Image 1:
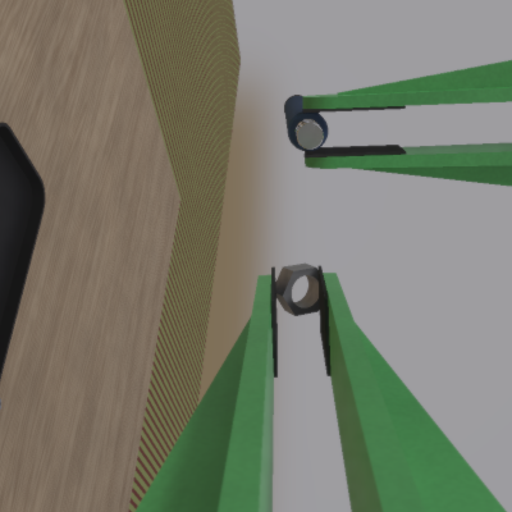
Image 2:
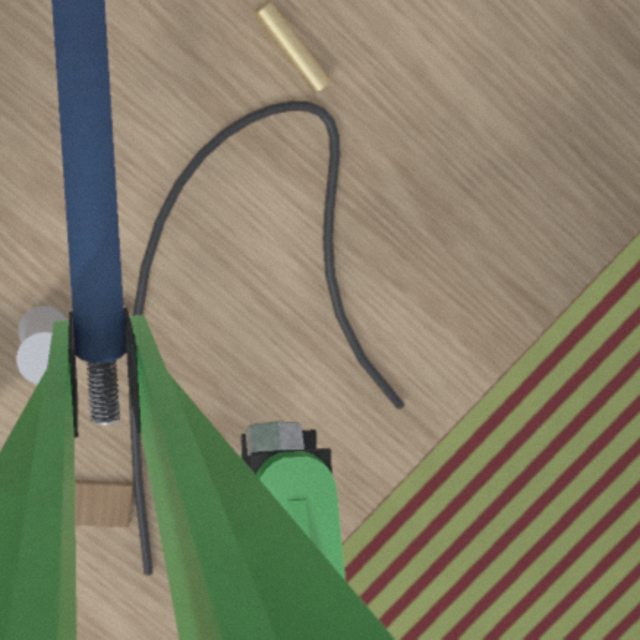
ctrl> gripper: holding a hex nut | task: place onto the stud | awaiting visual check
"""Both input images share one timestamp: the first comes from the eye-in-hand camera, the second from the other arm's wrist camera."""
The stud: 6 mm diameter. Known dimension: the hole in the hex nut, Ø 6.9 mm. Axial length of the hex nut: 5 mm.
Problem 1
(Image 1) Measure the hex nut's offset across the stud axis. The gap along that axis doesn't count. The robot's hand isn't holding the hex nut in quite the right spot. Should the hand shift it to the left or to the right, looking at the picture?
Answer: It should shift it to the right.
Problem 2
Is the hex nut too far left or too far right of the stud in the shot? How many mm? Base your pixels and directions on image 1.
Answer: Left, 3 mm
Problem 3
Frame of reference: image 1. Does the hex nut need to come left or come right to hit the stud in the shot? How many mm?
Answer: Right, 3 mm
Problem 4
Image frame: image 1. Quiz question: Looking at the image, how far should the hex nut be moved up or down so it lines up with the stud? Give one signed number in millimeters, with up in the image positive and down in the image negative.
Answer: +32 mm
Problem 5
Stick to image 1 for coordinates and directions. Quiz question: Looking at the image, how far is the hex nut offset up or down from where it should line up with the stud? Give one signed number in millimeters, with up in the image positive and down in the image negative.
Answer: -32 mm
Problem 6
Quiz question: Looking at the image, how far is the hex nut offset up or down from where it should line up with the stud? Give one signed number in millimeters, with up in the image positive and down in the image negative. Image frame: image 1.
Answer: -32 mm
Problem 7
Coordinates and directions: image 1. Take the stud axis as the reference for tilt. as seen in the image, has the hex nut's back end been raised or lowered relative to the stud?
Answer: it's been raised.
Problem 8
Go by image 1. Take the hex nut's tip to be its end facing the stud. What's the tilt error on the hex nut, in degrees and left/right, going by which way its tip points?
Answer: 27.5° left
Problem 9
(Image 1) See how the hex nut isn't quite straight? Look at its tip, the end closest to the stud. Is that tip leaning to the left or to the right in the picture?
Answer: Left
